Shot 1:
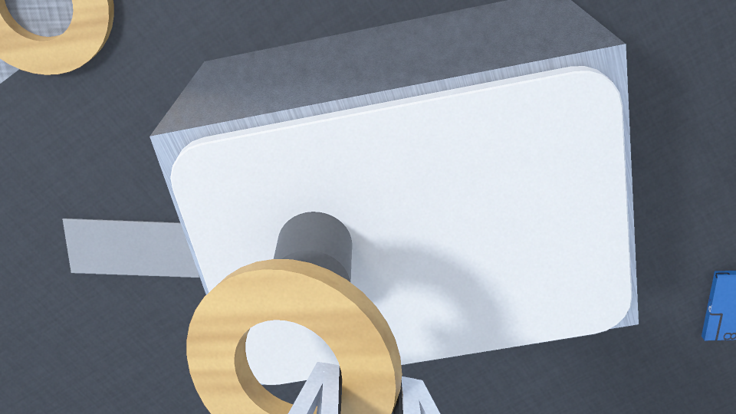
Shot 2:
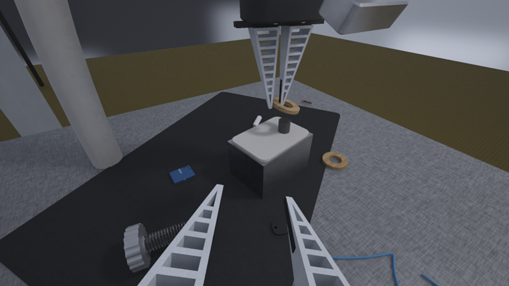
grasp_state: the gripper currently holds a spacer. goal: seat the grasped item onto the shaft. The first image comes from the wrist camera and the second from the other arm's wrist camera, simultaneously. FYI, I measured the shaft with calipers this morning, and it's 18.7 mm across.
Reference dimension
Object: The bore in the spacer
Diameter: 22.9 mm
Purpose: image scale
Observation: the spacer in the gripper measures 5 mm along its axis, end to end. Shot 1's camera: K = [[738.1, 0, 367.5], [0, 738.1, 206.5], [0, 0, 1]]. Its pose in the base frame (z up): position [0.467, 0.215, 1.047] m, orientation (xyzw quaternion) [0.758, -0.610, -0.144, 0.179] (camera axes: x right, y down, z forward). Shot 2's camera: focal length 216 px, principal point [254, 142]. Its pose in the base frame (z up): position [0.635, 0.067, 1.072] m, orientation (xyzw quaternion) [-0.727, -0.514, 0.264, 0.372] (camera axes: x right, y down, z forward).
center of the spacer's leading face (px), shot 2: [284, 107]

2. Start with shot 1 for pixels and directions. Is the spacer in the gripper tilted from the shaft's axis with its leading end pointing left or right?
right

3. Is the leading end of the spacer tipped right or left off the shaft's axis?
right
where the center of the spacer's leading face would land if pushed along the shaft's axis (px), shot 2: [283, 119]

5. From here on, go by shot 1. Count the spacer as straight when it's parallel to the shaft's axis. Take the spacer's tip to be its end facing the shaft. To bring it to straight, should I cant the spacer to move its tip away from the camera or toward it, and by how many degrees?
Tip toward the camera, 4°

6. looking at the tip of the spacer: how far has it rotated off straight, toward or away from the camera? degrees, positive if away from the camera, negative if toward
+4°
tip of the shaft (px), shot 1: [309, 286]
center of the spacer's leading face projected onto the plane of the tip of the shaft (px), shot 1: [304, 301]
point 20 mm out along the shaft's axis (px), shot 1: [302, 339]
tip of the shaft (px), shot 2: [284, 120]
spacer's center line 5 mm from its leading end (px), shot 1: [288, 370]
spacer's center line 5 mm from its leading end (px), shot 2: [285, 104]
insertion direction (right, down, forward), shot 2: [0.00, 0.81, 0.58]
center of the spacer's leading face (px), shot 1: [297, 358]
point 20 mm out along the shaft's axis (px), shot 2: [285, 108]

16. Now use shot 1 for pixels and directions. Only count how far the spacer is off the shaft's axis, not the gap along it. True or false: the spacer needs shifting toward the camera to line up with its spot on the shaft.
True

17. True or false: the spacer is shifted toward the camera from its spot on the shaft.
False
